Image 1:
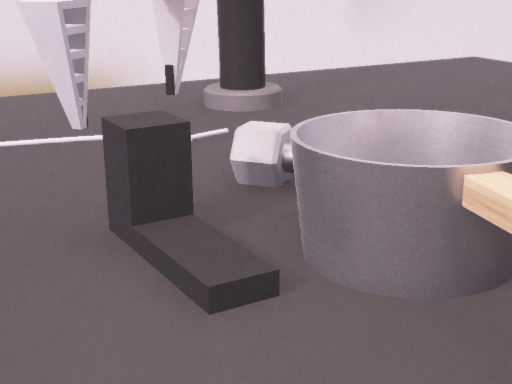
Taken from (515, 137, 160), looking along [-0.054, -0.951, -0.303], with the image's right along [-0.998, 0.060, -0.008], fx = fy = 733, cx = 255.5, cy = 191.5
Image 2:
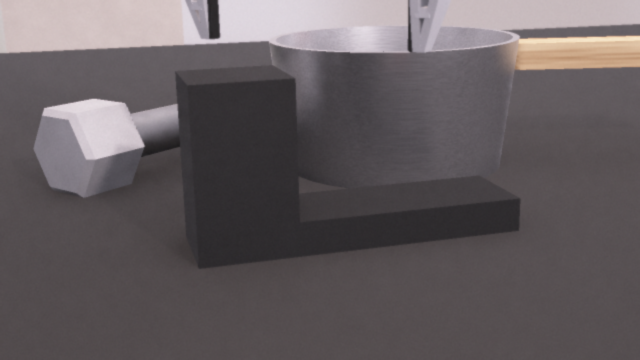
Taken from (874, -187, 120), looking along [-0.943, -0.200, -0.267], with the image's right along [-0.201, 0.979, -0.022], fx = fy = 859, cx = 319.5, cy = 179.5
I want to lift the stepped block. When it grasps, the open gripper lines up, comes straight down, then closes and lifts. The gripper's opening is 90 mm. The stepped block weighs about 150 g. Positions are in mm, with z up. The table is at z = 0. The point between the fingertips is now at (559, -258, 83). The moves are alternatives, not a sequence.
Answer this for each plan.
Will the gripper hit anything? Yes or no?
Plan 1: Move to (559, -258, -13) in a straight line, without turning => Yes
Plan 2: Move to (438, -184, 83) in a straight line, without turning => No
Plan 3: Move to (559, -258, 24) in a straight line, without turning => Yes
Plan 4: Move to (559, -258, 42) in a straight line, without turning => Yes
